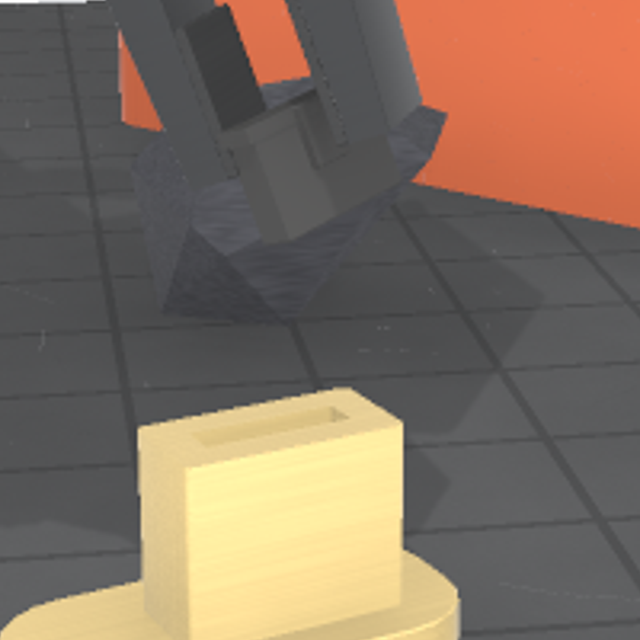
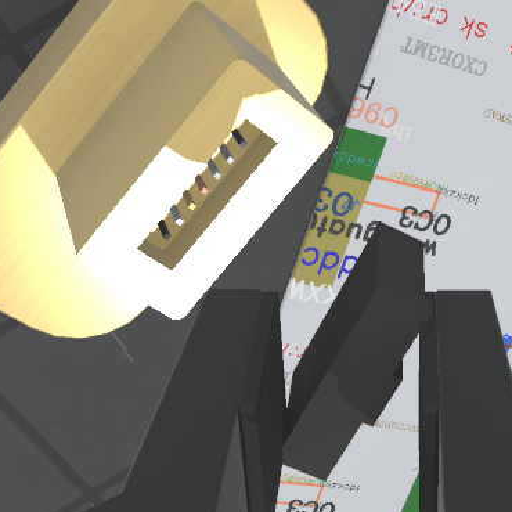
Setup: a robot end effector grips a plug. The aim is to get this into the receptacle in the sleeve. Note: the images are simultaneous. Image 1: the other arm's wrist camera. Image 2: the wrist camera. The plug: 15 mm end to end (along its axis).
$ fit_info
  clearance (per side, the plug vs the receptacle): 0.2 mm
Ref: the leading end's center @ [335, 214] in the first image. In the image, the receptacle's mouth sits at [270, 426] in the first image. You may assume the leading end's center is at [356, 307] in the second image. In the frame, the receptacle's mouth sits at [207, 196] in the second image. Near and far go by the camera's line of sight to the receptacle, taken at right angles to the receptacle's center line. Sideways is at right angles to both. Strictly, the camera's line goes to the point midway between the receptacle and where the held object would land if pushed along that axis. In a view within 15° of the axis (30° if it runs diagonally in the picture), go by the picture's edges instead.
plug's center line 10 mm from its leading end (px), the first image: [307, 139]
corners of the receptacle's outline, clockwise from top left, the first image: [188, 433], [331, 405], [350, 418], [206, 447]
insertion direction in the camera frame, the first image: [0.01, 0.95, 0.31]
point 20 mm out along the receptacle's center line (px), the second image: [244, 268]
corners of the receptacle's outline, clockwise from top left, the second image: [244, 117], [278, 142], [171, 271], [136, 249]
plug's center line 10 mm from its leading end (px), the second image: [352, 360]
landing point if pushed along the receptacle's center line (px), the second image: [282, 195]
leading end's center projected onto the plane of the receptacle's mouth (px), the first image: [336, 437]
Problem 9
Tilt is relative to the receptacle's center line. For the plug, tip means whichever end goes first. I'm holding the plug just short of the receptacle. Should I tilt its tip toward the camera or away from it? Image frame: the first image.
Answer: Away from the camera.
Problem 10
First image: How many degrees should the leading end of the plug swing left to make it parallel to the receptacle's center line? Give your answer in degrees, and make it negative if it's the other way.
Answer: 19
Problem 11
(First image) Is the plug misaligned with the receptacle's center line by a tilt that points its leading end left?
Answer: no
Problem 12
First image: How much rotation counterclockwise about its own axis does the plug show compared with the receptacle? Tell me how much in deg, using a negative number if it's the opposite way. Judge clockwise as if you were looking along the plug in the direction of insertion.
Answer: 16
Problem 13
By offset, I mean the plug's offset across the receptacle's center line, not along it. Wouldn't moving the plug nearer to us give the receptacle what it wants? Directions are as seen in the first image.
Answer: No
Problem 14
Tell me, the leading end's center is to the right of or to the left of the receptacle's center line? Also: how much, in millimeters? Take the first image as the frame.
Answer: right, 8.5 mm
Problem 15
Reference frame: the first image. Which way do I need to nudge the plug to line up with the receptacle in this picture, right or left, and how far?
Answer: Left, 8.5 mm
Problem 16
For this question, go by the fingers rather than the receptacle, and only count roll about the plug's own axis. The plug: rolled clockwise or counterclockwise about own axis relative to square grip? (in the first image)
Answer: clockwise
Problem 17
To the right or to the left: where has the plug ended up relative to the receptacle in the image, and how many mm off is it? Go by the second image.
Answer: To the right, 8.1 mm
